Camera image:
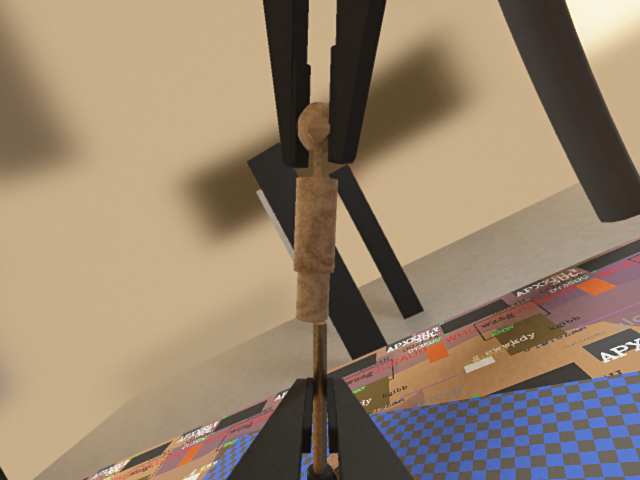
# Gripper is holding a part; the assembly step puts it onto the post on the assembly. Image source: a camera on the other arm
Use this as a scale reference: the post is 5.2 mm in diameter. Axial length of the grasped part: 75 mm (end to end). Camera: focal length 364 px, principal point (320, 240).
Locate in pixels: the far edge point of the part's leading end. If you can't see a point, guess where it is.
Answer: (312, 313)
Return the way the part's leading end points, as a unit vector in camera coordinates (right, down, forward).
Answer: [-0.04, 1.00, 0.07]
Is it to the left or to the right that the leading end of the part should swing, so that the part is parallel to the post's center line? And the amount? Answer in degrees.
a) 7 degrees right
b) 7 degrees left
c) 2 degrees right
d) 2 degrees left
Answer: c
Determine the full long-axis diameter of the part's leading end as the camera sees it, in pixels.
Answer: 32
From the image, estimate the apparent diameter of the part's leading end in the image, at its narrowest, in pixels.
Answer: 9
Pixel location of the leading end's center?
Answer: (311, 317)
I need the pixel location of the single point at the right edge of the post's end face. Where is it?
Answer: (327, 322)
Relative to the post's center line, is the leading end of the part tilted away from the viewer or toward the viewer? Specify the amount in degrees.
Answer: 1 degree toward
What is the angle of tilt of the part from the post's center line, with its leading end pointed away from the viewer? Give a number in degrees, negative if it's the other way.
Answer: -1
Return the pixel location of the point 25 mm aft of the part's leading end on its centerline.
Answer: (314, 248)
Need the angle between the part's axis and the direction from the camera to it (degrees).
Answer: 74
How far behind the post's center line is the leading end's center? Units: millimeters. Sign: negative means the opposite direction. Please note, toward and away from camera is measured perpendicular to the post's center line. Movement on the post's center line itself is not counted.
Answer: -3
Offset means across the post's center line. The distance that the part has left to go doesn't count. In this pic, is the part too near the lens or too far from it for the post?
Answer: Too near
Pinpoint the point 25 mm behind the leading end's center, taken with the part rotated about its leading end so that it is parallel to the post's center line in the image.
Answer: (311, 248)
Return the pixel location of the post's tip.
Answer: (319, 322)
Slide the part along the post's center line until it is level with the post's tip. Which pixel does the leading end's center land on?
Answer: (311, 324)
